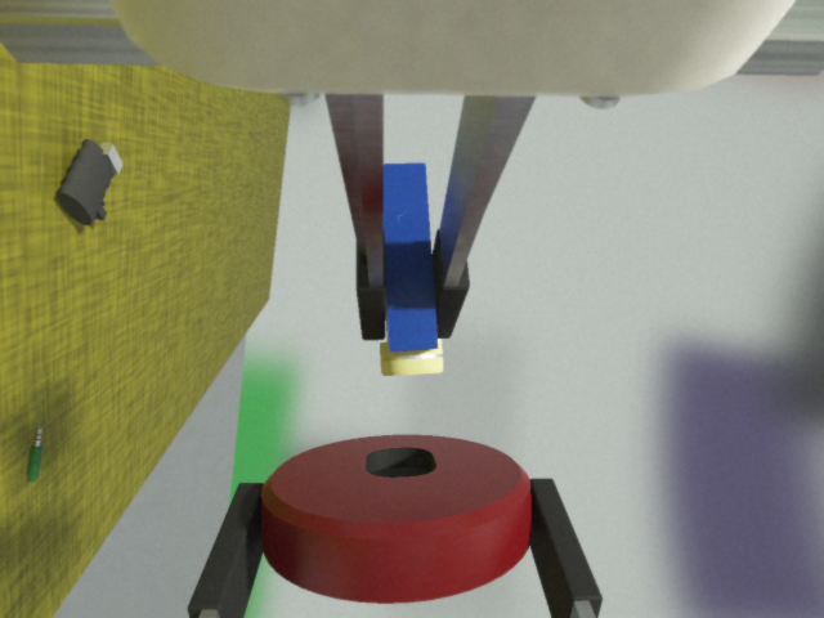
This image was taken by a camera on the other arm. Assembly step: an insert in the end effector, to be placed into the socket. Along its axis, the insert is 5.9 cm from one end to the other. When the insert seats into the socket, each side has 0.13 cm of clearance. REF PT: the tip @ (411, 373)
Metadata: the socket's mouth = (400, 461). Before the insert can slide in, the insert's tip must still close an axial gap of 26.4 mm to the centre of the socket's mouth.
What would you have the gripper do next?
Tilt the insert's rear end 2° right and 7° closer to the camera, pivoting on its tip. Shift the insert 0.0039 m left. Then guide it straight in.
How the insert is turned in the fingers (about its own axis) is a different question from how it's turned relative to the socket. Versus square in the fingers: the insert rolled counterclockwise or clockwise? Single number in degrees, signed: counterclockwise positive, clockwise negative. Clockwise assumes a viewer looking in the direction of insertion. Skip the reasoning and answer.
0
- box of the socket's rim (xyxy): [365, 447, 436, 477]
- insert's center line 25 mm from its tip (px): (406, 292)
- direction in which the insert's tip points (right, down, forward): [0.06, 0.99, -0.12]
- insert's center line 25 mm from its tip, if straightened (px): (409, 291)
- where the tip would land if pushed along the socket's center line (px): (413, 460)
